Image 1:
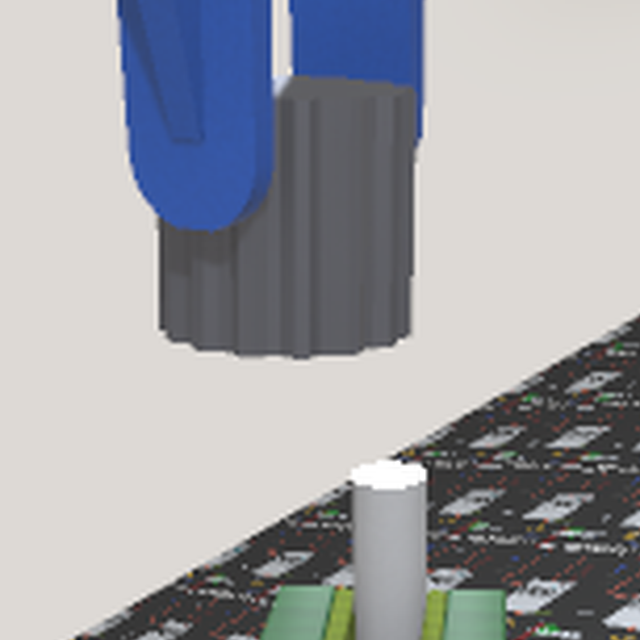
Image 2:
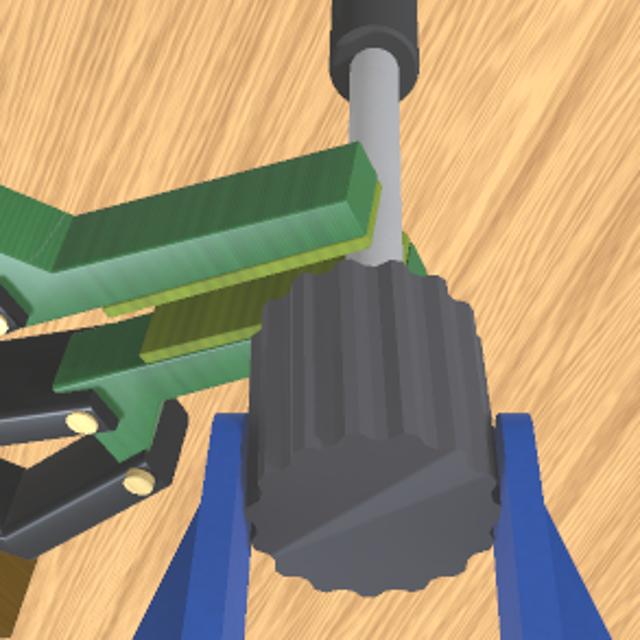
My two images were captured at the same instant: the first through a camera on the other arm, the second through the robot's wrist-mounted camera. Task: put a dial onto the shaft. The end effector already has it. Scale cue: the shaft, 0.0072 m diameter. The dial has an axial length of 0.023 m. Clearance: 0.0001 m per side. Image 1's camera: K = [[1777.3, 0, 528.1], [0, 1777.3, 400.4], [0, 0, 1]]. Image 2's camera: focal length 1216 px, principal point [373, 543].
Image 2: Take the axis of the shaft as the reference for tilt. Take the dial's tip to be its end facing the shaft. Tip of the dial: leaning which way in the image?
Left
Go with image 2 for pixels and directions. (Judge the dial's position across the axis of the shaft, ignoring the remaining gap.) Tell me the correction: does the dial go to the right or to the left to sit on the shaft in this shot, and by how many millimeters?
To the right, 1 millimeter
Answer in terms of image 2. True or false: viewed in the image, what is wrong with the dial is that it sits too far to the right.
False
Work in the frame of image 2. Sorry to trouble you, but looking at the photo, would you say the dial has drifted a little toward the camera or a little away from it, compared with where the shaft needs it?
toward
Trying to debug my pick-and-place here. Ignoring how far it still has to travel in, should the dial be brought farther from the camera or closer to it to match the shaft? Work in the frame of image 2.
Farther
